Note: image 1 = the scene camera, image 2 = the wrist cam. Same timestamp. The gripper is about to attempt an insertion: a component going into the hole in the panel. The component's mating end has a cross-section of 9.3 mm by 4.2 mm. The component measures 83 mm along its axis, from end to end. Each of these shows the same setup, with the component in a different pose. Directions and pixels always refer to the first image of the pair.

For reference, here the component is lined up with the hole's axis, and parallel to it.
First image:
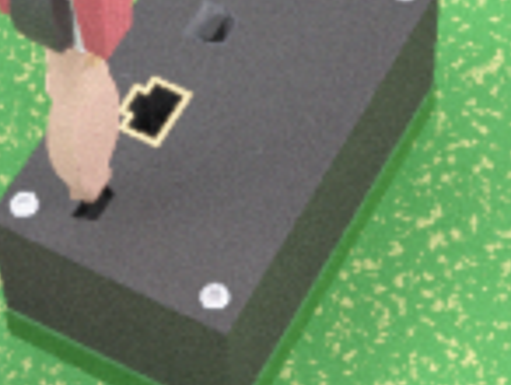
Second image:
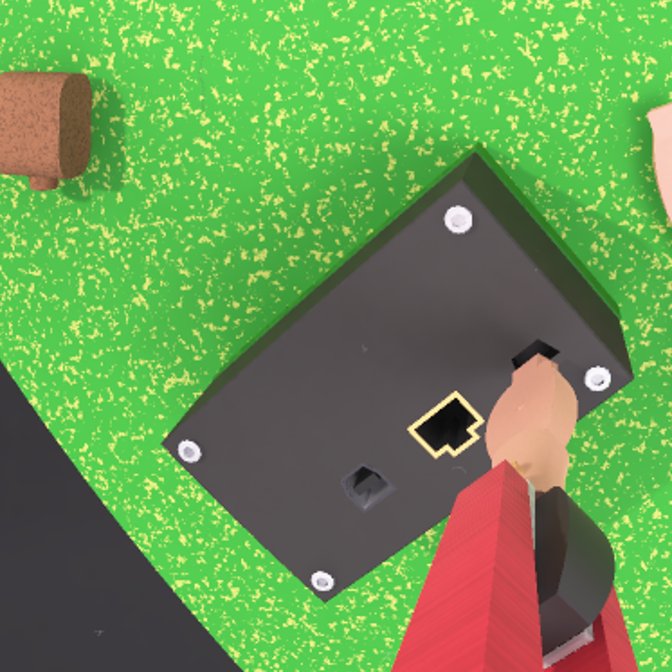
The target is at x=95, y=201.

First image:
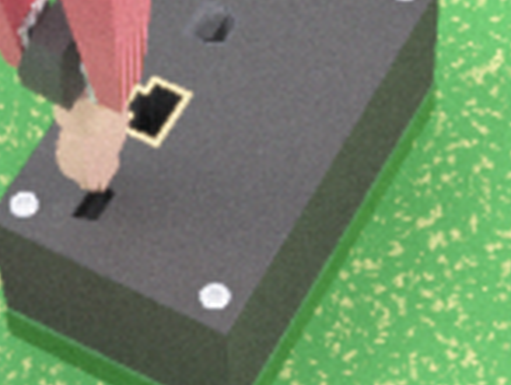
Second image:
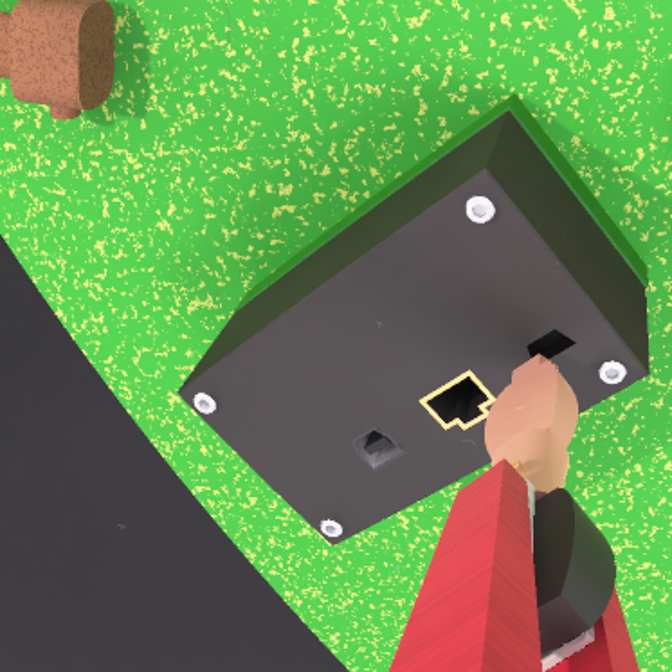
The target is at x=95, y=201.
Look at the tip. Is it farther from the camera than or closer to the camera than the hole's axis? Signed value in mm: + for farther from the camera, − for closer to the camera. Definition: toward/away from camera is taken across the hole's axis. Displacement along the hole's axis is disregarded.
2.9

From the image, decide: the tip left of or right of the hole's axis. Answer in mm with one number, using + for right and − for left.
2.1

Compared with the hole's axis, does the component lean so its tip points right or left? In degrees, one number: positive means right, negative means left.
2

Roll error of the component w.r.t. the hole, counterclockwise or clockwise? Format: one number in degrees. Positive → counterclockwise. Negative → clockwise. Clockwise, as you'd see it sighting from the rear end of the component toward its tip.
-1

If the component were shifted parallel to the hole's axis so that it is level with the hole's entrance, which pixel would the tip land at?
x=103, y=187

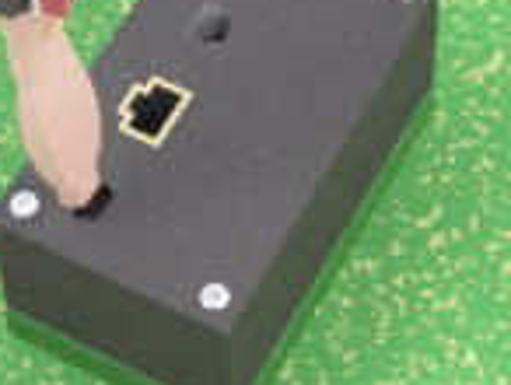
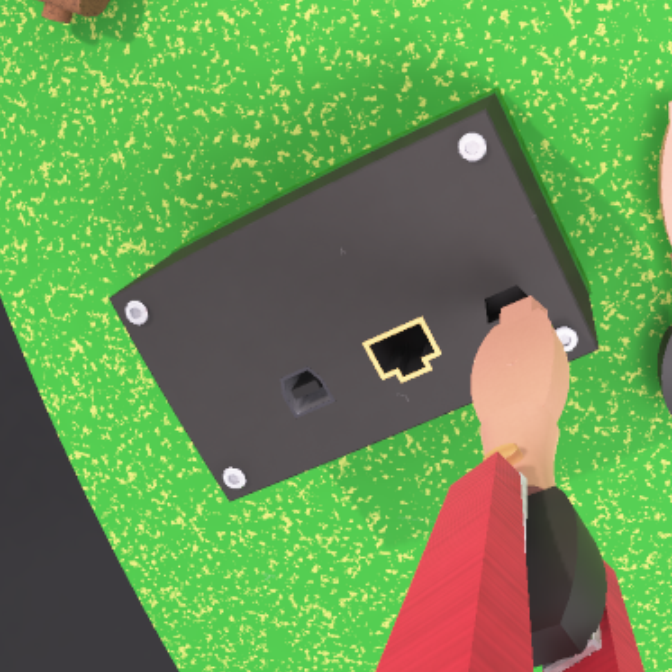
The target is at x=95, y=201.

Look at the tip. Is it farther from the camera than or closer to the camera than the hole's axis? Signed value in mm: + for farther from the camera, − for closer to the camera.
-2.7

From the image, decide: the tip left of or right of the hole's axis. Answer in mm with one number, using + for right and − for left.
-2.1

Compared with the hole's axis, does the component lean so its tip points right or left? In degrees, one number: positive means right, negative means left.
5

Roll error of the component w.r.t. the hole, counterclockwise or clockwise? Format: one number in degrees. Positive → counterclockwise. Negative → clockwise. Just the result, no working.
1

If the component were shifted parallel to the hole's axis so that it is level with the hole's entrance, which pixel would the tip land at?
x=86, y=215

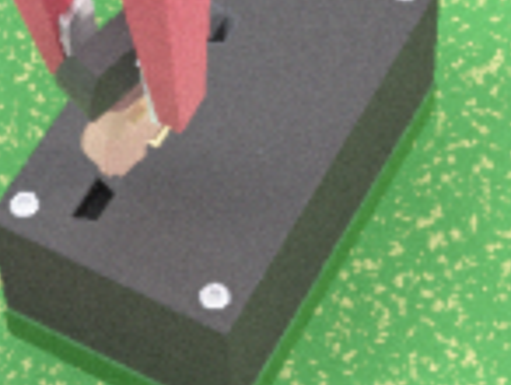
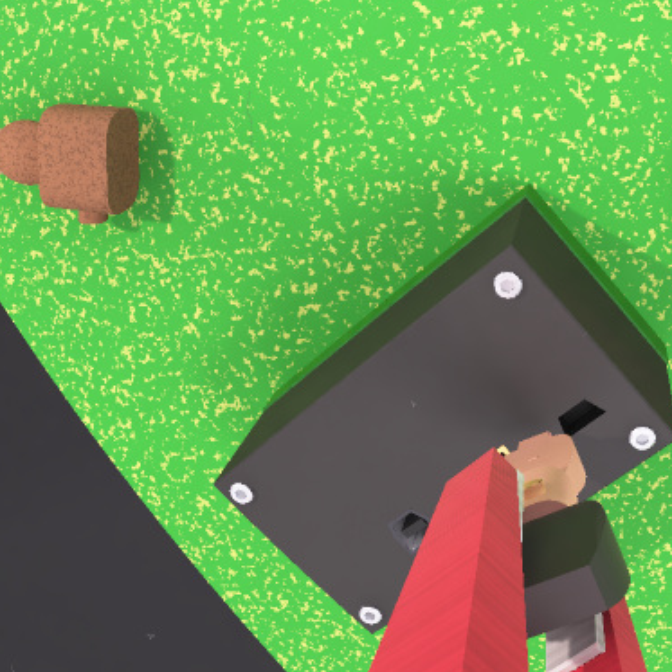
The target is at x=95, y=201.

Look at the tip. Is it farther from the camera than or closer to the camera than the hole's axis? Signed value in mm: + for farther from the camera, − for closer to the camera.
4.8

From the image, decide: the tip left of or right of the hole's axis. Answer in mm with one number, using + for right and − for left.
7.2

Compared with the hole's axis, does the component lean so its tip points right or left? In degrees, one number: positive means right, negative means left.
0

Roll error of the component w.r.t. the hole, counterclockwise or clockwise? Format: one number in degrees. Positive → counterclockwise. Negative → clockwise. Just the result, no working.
-18

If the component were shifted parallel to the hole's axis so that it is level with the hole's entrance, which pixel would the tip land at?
x=128, y=176

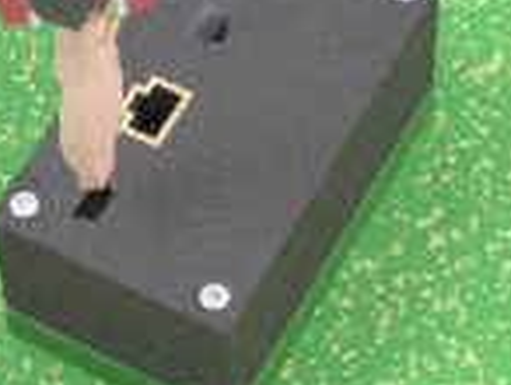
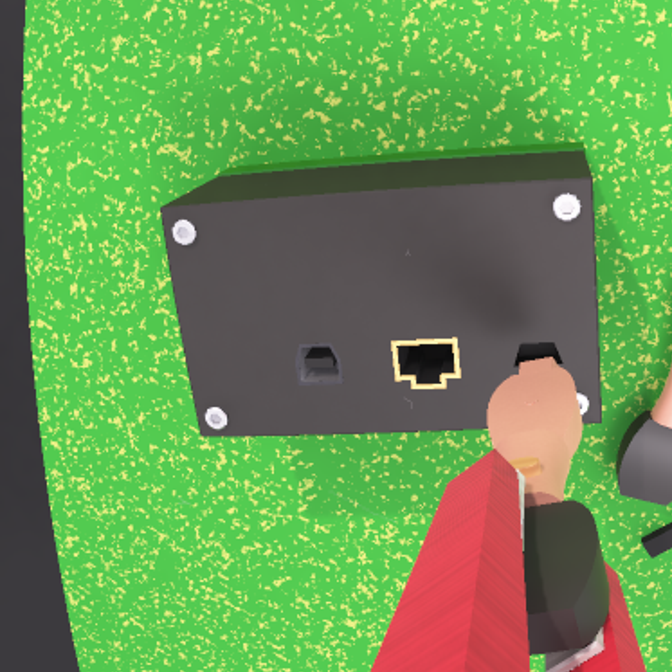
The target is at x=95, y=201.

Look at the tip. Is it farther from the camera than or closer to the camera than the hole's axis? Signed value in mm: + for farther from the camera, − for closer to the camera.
-1.4

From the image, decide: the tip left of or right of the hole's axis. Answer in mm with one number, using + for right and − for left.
1.4

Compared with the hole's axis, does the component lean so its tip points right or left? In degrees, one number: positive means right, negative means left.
-1

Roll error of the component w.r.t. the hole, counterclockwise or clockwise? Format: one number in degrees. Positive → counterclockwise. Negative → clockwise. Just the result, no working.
9

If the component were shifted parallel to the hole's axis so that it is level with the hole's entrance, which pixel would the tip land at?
x=103, y=206

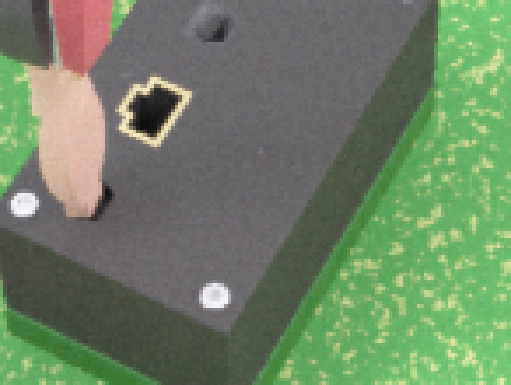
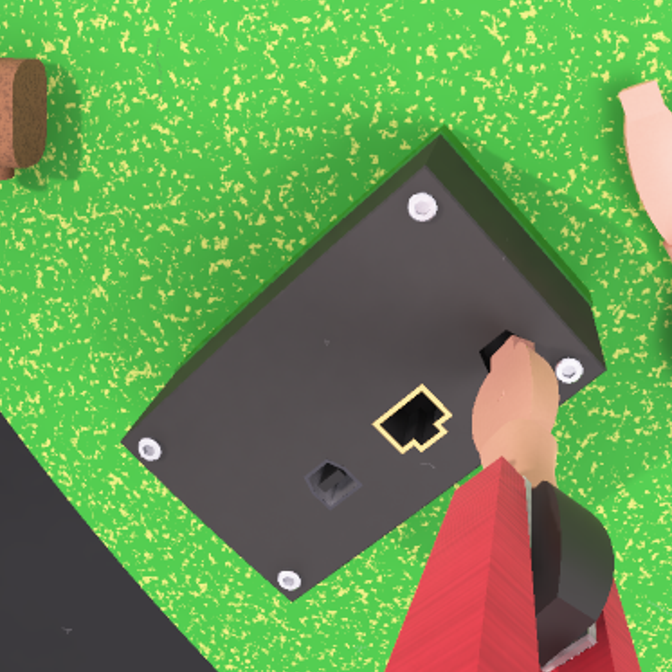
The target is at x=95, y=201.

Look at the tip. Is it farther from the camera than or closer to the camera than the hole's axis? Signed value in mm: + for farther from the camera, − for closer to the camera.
-0.2

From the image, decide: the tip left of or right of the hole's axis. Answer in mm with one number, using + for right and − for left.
-1.7

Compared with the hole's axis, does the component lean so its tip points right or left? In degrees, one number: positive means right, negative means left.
2

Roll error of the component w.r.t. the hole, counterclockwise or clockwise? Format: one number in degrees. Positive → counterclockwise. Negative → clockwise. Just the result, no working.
9

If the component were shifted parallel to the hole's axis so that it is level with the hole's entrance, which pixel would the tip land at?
x=86, y=204
